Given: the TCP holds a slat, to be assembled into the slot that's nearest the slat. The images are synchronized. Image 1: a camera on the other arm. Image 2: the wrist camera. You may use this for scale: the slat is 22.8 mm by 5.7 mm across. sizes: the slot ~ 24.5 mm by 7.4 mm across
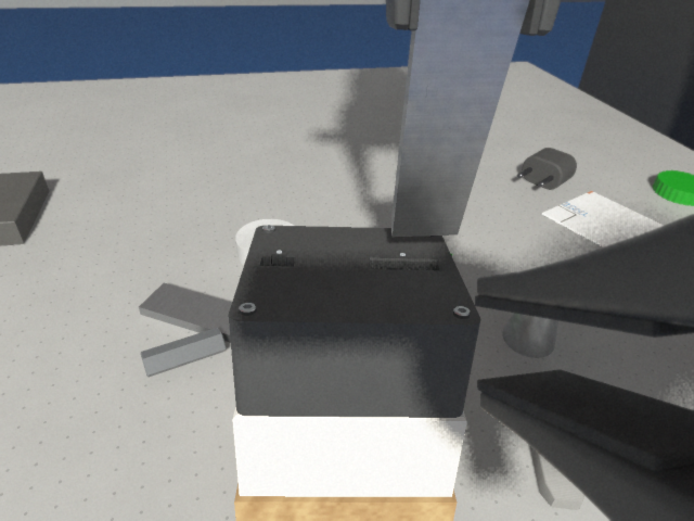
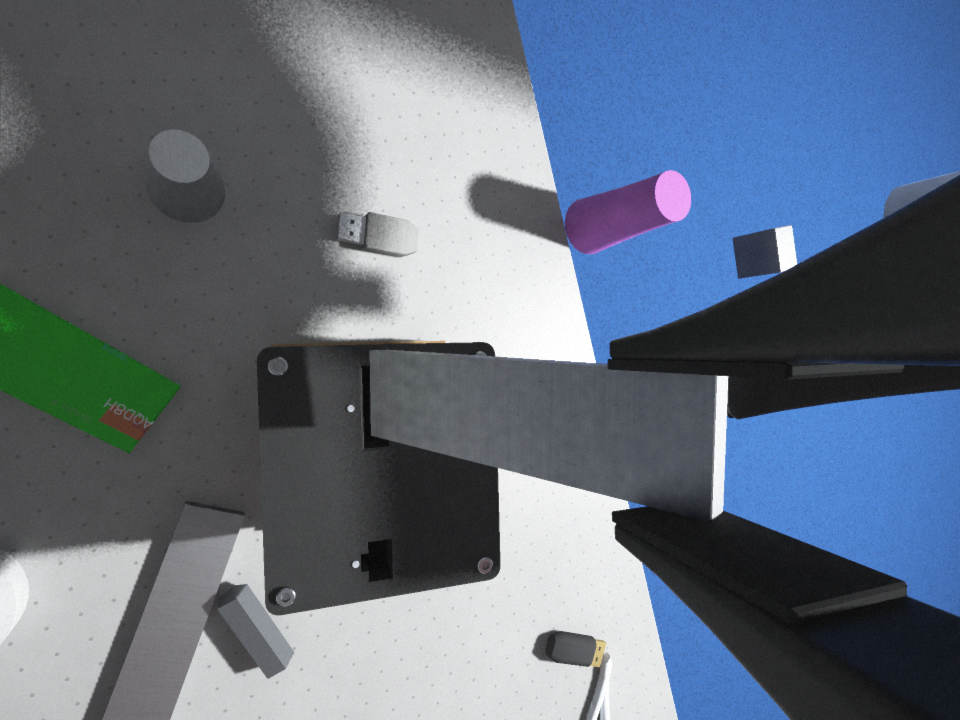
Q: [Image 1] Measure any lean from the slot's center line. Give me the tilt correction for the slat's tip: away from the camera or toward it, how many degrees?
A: Toward the camera, 31°
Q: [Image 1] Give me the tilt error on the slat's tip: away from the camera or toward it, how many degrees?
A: Away from the camera, 31°
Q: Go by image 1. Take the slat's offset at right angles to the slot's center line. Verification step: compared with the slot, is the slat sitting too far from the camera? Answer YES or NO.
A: YES
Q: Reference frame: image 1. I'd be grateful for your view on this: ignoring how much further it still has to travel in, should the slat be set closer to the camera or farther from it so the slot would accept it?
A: closer
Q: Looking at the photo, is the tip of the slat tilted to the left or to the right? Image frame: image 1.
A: To the left.
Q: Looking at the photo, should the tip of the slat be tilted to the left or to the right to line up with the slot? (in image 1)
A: To the right.
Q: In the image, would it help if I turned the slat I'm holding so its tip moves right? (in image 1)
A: Yes
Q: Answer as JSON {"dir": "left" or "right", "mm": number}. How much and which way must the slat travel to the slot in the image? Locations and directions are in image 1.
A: {"dir": "left", "mm": 5.2}
